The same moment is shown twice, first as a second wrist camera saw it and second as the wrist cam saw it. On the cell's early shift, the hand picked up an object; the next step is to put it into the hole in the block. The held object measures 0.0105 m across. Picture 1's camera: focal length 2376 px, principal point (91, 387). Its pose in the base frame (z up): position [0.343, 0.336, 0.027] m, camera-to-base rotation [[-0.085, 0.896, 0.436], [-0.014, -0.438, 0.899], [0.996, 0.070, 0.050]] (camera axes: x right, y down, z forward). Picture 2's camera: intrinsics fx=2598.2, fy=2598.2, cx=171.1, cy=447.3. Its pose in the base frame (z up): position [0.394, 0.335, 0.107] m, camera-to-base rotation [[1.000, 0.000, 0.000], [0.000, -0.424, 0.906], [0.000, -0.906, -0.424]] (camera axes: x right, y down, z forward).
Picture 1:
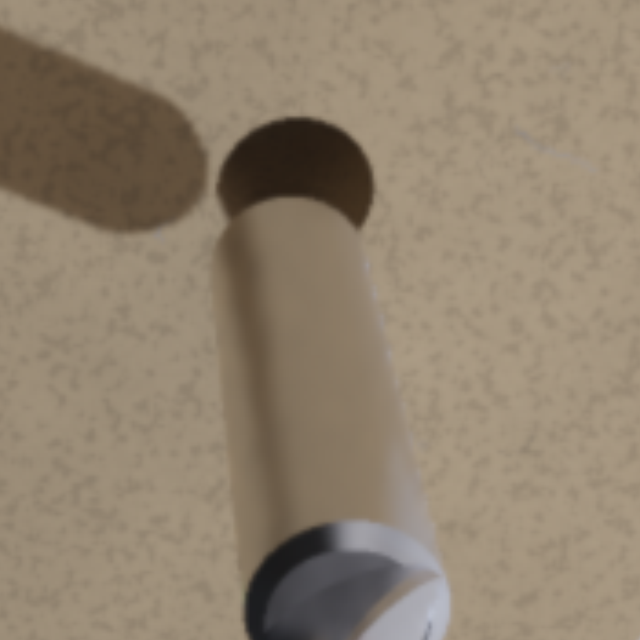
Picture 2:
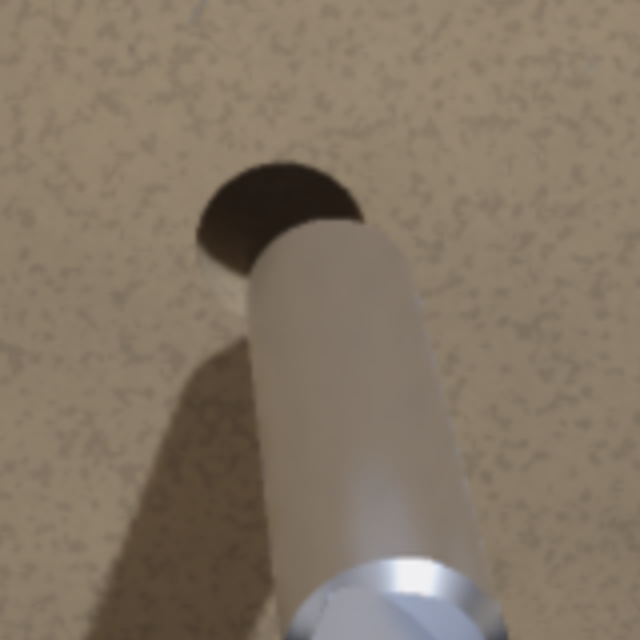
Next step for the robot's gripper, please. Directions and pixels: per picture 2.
Move the object 2.6 mm left and 1.2 mm closer to the camera. Then push it straight in.
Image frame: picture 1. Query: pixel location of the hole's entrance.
(295, 191)
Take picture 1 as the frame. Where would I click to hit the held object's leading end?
(287, 263)
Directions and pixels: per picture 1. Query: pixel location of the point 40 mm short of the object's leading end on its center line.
(340, 573)
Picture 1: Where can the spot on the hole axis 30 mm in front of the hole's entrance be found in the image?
(342, 380)
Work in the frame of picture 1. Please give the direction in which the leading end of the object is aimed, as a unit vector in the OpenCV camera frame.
[0.00, -0.45, 0.89]
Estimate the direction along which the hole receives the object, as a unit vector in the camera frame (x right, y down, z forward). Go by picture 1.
[-0.01, -0.44, 0.90]
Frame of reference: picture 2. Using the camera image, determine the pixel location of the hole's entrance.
(281, 244)
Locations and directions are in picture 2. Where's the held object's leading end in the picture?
(330, 293)
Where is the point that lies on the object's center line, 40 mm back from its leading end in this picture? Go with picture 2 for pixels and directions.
(388, 619)
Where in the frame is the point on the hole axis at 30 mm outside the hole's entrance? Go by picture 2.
(303, 444)
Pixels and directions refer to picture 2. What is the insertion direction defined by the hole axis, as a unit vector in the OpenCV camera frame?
[0.00, -0.42, 0.91]
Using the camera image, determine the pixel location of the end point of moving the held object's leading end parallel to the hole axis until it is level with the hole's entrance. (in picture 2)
(324, 255)
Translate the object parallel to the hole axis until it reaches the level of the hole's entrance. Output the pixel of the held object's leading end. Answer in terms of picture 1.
(279, 227)
